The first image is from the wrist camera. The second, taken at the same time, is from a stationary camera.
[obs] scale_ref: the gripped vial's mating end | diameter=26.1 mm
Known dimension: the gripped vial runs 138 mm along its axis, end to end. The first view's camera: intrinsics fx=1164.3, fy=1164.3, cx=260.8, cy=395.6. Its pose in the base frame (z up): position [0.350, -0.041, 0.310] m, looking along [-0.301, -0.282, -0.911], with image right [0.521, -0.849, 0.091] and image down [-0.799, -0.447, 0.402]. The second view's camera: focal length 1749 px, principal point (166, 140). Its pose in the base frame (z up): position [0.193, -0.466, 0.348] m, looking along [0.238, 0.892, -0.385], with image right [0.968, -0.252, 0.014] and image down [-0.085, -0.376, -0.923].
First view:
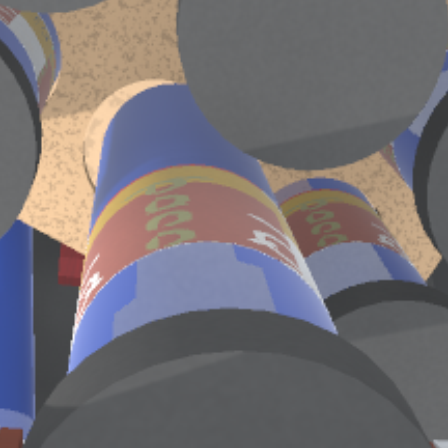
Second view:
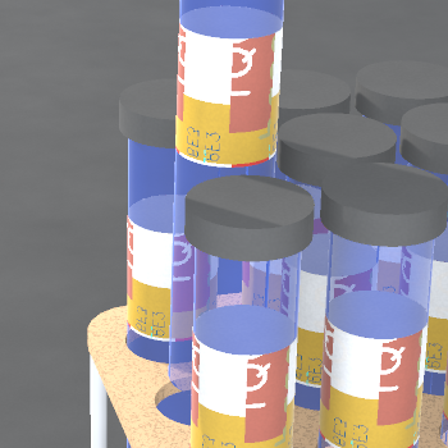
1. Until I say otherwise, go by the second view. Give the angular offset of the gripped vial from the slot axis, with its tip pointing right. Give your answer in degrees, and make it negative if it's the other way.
-1

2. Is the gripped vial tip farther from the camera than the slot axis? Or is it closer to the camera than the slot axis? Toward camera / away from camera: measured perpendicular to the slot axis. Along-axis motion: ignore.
closer

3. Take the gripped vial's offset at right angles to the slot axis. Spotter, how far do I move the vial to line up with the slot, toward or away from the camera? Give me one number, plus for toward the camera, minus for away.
-1.3 mm

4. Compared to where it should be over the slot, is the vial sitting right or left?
right

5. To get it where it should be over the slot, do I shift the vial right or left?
left

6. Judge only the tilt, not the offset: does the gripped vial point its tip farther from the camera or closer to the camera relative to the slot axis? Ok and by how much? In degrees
0°

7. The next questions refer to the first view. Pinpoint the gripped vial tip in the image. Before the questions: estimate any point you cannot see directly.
(175, 158)

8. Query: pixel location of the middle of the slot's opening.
(157, 155)

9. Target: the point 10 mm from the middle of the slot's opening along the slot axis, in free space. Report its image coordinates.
(158, 167)

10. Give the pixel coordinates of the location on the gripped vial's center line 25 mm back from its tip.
(180, 190)

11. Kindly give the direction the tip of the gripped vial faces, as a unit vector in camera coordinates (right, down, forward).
[-0.10, -0.39, 0.92]

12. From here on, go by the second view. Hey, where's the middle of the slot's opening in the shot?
(203, 400)

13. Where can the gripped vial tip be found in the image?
(215, 378)

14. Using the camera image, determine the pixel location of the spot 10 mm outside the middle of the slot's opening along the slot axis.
(204, 369)

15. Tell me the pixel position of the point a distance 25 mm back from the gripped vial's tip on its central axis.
(219, 296)

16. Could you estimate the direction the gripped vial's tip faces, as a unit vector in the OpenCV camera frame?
[-0.03, 0.92, 0.38]

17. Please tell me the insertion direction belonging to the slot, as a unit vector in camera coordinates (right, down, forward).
[-0.01, 0.92, 0.39]

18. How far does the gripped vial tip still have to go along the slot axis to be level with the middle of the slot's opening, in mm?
8.0 mm

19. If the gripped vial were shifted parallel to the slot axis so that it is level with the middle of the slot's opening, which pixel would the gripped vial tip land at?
(215, 403)

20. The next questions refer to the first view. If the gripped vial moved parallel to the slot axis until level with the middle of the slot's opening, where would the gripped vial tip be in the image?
(174, 148)

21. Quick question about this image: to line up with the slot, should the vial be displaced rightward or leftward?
It should be displaced leftward.

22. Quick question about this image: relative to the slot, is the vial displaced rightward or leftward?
It's displaced rightward.
